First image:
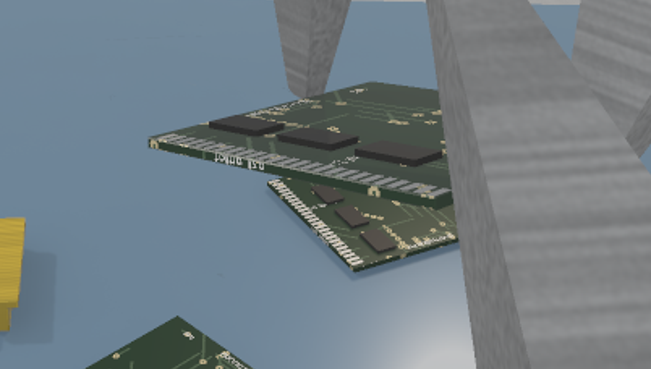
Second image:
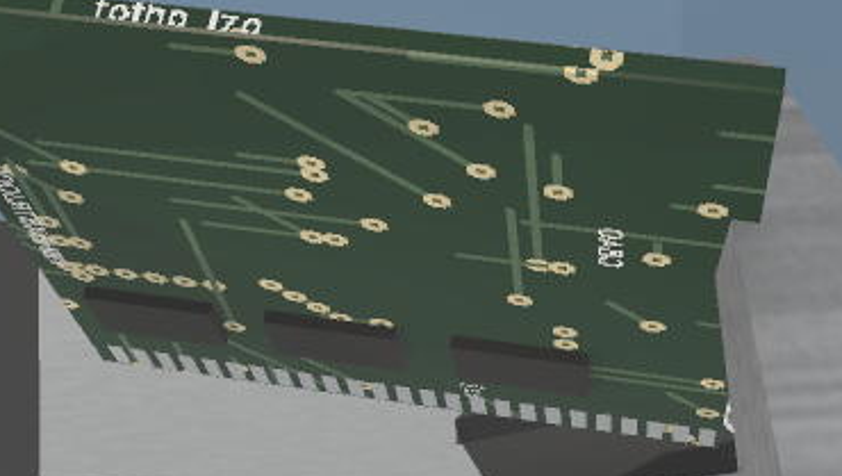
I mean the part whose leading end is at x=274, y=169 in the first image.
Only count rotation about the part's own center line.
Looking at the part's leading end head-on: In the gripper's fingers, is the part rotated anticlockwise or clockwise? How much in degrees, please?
Anticlockwise, 14 deg
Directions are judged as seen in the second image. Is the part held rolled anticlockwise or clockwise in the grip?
Clockwise
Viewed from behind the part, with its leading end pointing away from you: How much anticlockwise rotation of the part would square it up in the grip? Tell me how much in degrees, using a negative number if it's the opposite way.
14
